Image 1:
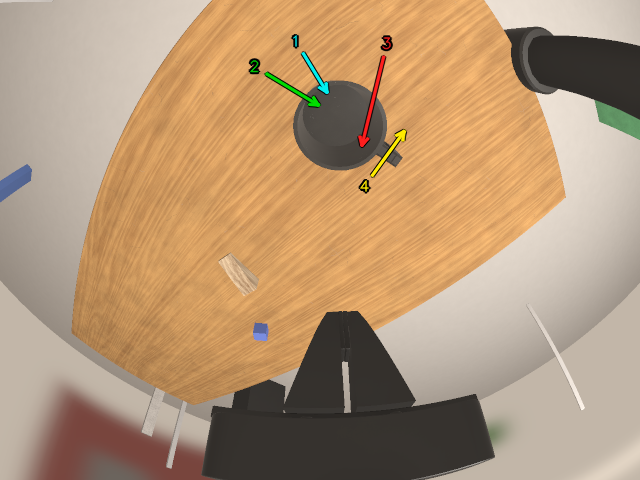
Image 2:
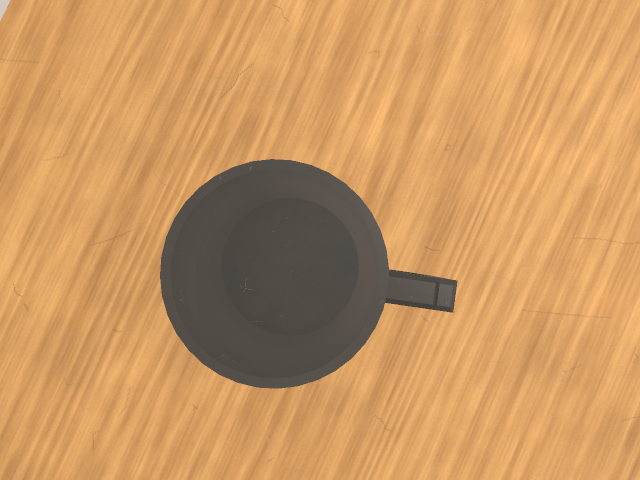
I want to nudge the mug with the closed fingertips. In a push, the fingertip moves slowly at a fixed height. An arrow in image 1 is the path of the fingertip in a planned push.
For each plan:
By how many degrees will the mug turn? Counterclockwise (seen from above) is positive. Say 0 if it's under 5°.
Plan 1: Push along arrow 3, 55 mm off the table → -24
